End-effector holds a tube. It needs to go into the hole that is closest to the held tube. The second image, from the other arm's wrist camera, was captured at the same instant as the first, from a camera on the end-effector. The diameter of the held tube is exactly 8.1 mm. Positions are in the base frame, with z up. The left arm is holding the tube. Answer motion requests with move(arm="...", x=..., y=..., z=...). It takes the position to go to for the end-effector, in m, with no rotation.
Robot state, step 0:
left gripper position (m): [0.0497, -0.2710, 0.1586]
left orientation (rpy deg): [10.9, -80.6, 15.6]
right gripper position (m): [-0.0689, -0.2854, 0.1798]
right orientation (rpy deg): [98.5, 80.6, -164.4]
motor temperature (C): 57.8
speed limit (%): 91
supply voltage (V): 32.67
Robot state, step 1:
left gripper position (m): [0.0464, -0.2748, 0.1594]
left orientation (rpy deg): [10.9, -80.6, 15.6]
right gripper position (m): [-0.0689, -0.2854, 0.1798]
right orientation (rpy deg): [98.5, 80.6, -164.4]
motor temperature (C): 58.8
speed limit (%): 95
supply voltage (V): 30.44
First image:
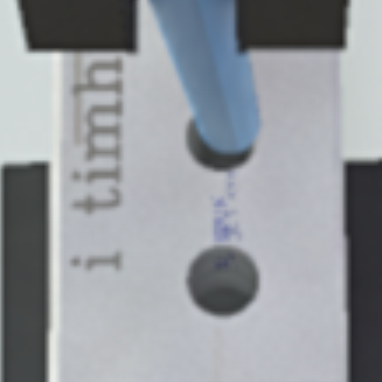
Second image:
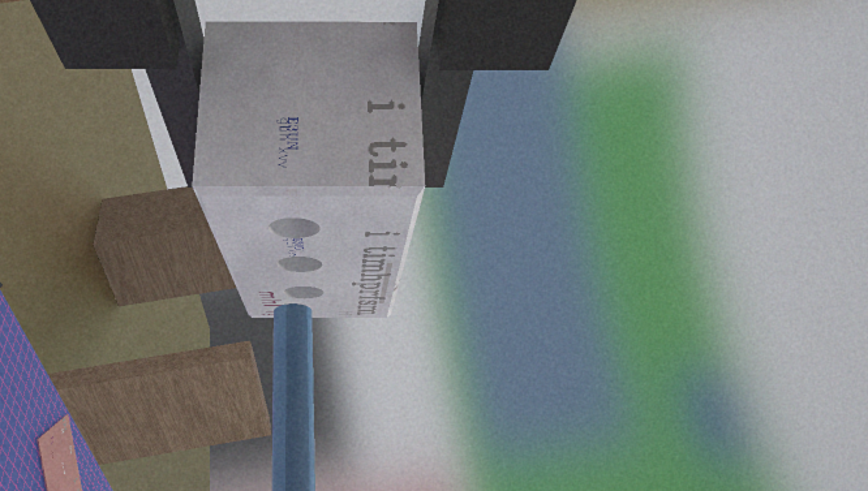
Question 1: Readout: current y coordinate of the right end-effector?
-0.2854 m

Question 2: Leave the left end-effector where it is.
move(arm="left", x=0.0464, y=-0.2748, z=0.1594)
